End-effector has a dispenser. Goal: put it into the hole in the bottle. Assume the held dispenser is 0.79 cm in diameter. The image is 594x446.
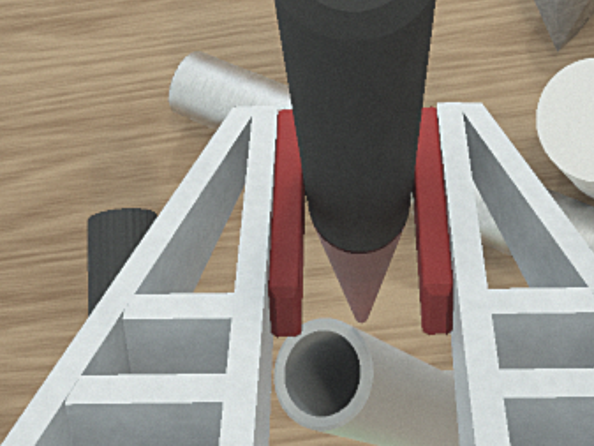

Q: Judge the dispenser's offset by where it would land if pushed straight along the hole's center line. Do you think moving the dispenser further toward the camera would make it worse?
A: Yes
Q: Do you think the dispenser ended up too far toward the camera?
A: Yes
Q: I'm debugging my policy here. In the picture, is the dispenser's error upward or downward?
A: Upward
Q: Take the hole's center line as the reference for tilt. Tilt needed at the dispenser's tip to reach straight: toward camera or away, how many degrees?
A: Toward, 14°
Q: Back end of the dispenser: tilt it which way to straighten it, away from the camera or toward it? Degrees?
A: Away from the camera, 14°
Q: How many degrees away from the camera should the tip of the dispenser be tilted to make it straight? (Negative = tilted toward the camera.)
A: -14°
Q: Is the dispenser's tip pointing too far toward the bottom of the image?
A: Yes
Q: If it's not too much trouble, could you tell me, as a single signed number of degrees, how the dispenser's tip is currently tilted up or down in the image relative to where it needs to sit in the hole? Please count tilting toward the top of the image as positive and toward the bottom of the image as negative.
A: -7°
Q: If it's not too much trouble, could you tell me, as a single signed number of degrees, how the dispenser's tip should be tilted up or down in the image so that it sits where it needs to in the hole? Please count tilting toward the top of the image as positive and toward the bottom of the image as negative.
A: +7°
